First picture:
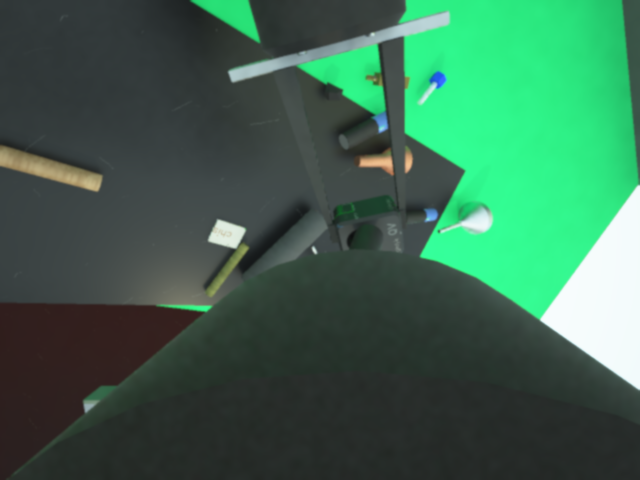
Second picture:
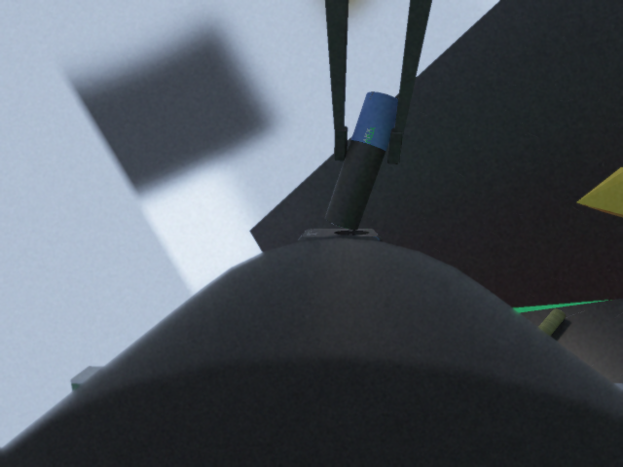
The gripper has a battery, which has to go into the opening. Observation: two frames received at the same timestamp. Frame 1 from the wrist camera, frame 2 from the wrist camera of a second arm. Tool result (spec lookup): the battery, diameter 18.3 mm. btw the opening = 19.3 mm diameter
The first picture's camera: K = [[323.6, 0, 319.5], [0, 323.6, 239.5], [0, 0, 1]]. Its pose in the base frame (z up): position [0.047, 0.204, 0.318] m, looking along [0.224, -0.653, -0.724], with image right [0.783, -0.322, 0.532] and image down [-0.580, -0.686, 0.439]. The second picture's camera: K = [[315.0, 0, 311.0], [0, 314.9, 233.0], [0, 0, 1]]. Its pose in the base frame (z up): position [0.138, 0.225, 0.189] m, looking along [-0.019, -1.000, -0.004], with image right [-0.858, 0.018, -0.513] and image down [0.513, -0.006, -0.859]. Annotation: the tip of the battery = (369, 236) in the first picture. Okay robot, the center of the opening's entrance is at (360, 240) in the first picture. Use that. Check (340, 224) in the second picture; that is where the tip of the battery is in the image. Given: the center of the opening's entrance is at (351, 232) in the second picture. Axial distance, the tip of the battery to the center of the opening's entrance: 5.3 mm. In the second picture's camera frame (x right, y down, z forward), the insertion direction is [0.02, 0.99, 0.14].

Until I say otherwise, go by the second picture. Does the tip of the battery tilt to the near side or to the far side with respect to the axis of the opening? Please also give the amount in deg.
far side, 1°
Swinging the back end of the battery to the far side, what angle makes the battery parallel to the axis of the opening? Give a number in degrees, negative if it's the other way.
1
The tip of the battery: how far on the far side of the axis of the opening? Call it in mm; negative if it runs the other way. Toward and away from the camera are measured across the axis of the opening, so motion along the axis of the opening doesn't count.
-6.2
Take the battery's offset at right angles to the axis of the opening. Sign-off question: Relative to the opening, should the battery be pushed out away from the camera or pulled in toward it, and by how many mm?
Out away from the camera, 6.2 mm
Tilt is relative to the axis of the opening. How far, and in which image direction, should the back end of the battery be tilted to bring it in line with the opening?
19° to the left
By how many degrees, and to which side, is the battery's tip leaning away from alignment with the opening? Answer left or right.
19 degrees, left
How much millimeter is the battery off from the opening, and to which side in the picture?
5.7 mm to the left
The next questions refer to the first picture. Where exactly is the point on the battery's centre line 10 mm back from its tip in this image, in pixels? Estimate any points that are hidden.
(366, 245)
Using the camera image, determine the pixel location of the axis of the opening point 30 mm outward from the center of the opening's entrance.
(367, 269)
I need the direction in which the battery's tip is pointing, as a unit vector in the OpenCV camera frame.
[0.30, -0.57, 0.76]
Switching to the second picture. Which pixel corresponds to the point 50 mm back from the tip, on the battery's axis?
(374, 129)
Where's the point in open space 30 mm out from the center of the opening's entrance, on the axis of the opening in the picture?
(351, 176)
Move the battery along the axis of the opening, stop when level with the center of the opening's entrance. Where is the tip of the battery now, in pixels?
(340, 234)
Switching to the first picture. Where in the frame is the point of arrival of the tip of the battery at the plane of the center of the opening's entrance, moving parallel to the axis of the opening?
(368, 231)
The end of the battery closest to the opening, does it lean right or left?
It leans right.
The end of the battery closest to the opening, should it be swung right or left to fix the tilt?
It should be swung left.
